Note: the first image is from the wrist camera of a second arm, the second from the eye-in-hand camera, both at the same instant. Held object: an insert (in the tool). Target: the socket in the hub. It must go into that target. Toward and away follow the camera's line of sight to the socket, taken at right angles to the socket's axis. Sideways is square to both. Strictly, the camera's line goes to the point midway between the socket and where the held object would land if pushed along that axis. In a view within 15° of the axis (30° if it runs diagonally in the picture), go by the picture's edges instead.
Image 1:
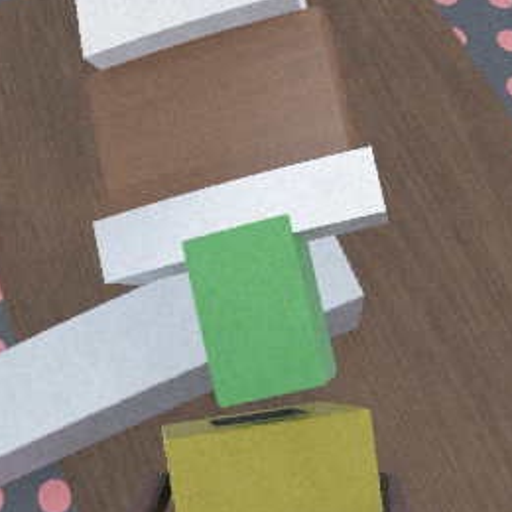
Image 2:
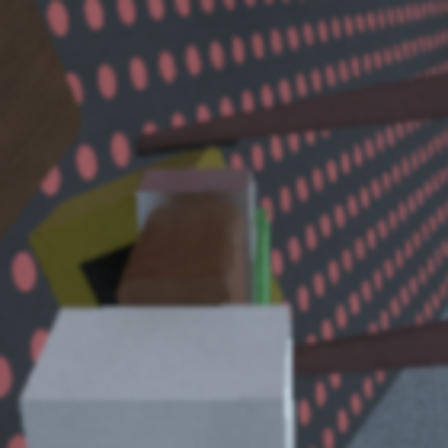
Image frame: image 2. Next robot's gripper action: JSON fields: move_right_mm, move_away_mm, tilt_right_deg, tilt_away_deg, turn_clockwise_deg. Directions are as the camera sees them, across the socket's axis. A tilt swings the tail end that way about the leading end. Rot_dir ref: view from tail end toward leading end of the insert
{"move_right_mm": -9.5, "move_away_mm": 15.0, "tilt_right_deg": -5, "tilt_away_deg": -3, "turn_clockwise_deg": -21}
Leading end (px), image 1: (281, 390)
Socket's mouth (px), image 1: (257, 416)
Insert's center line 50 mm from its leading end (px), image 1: (219, 106)
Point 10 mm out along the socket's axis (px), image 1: (250, 364)
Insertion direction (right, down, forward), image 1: [0.13, 0.99, 0.06]
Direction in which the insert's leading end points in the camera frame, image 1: [0.22, 0.97, 0.11]
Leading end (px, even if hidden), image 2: (219, 253)
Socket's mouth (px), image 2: (140, 289)
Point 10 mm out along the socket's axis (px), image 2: (129, 308)
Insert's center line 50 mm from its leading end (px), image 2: (191, 392)
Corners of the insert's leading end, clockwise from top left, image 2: (168, 209), (265, 208), (268, 296), (174, 297)
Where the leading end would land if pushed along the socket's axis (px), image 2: (222, 245)
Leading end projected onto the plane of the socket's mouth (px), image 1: (285, 420)
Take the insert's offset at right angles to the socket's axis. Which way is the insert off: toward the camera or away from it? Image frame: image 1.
Toward the camera, 17.0 mm.
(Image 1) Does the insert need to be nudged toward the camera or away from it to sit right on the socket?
Away from it
